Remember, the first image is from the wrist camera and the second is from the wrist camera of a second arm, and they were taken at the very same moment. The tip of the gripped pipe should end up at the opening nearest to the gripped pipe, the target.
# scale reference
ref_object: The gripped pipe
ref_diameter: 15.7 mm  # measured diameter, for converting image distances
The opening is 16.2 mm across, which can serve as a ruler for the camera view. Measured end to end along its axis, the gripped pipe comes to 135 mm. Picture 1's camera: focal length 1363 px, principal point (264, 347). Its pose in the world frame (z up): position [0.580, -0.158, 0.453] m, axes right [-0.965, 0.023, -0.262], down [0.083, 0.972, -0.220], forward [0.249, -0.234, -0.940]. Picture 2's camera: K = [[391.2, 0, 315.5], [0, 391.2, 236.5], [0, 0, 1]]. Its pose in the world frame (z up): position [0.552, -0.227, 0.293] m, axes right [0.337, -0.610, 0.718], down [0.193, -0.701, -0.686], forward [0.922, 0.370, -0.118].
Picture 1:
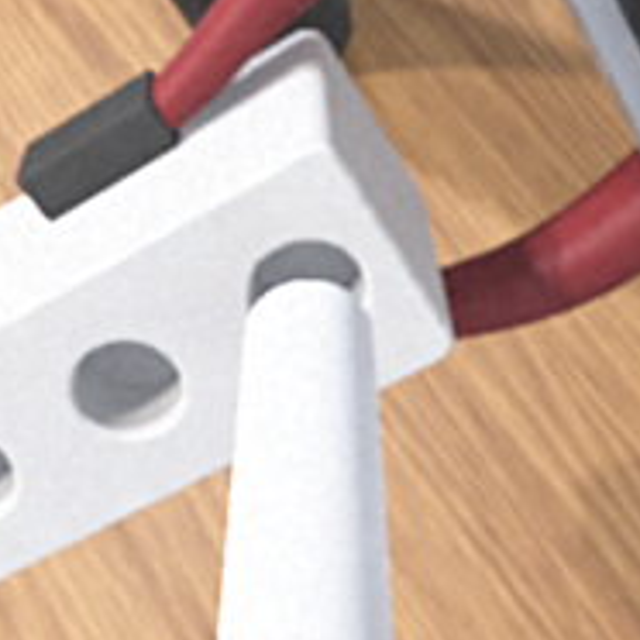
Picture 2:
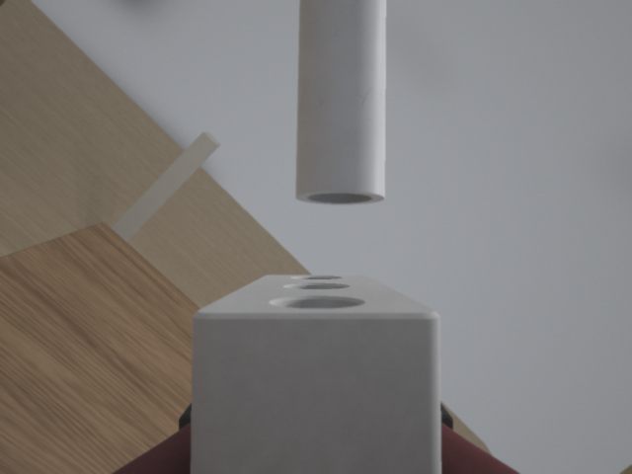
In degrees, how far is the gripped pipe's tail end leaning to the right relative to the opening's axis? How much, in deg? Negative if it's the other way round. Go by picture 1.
-1.8
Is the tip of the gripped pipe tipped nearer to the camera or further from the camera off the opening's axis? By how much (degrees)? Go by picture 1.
further, 0.1°
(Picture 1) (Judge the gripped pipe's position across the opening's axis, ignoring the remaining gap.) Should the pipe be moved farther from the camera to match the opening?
Yes
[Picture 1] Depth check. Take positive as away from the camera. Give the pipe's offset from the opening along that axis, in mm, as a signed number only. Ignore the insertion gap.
-4.6
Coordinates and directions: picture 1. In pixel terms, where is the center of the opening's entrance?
(308, 294)
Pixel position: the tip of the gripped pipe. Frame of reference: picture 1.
(310, 336)
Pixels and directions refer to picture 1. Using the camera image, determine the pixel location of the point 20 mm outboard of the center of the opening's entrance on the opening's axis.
(312, 374)
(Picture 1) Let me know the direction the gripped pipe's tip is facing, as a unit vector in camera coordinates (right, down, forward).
[0.04, -0.53, 0.85]
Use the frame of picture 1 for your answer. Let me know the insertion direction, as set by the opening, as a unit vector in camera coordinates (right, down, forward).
[0.00, -0.53, 0.85]
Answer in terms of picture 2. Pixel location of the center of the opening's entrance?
(317, 301)
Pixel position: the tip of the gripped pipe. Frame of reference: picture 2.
(339, 198)
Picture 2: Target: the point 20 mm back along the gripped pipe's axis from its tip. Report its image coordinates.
(341, 89)
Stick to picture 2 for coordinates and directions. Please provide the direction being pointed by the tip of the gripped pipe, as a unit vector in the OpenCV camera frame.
[-0.02, 1.00, -0.06]
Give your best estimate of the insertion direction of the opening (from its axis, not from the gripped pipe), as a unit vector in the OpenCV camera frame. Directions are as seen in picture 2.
[0.00, 1.00, -0.03]
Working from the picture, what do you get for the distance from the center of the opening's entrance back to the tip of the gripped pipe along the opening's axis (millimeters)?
18.5 mm
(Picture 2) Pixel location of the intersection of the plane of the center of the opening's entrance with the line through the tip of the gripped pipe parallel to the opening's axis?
(339, 303)
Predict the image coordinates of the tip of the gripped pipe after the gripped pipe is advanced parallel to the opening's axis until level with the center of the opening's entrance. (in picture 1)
(307, 265)
